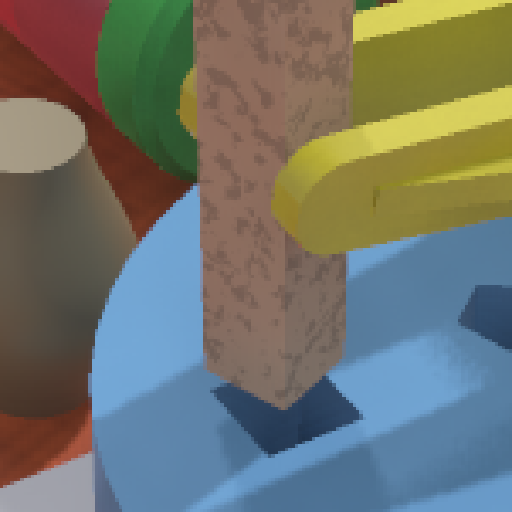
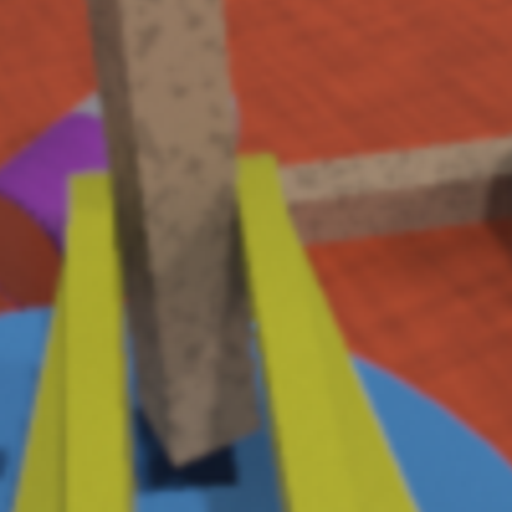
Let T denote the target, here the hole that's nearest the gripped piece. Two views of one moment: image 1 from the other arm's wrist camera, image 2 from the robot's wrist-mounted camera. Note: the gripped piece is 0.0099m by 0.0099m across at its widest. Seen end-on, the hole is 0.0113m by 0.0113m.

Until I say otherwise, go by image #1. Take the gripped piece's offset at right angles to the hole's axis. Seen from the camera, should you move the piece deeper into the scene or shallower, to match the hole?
Shallower

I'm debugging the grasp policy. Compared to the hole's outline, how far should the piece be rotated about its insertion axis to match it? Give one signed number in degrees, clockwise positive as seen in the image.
21°

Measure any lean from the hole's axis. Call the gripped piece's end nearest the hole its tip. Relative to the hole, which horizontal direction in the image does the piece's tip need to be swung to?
Left

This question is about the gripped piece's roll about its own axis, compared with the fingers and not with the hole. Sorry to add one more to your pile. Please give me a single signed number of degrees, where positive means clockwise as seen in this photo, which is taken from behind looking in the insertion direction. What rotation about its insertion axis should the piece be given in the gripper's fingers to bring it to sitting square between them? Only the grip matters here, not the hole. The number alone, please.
21

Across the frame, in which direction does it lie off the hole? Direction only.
left

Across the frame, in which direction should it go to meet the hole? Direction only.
right

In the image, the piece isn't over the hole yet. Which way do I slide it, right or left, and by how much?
Right, 1 mm
